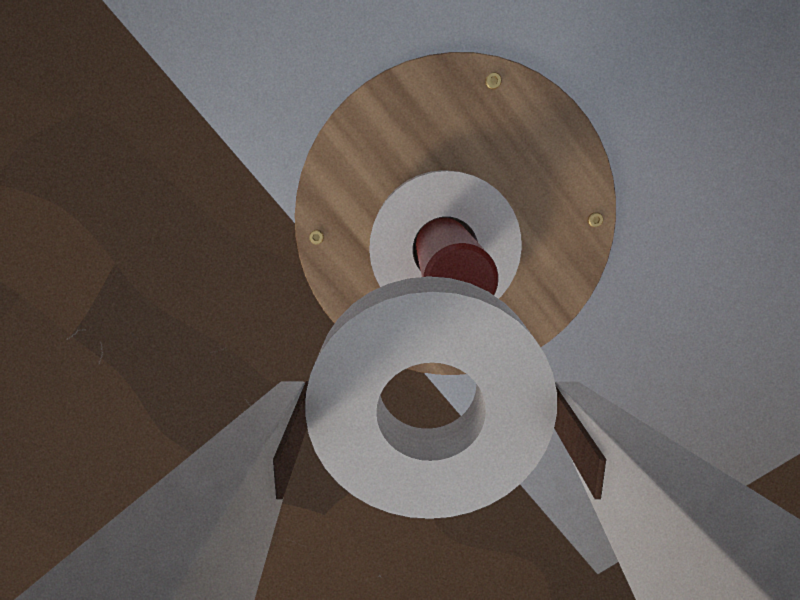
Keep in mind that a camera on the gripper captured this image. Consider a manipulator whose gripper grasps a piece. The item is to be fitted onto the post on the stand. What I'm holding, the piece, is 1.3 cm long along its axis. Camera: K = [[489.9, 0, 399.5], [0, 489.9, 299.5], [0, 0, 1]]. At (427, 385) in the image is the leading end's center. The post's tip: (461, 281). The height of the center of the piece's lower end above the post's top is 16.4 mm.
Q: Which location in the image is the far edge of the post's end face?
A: (468, 311)

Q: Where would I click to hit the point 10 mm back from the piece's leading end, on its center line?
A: (430, 406)

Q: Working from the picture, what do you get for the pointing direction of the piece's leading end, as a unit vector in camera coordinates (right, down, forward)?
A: [0.00, -0.28, 0.96]

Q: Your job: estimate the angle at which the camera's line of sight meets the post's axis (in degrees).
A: 16 degrees

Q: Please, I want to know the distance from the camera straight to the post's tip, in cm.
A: 12.2 cm

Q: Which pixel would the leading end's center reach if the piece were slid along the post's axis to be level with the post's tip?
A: (424, 357)

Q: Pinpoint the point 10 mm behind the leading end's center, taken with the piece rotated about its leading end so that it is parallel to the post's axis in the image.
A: (430, 406)

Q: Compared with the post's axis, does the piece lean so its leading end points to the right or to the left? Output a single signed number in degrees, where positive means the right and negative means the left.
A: 0

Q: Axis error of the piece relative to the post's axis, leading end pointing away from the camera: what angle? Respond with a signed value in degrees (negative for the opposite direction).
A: 0

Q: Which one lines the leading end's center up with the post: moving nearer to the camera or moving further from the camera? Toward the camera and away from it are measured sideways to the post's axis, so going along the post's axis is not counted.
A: Nearer

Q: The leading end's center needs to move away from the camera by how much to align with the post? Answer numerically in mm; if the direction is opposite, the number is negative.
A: -17.0
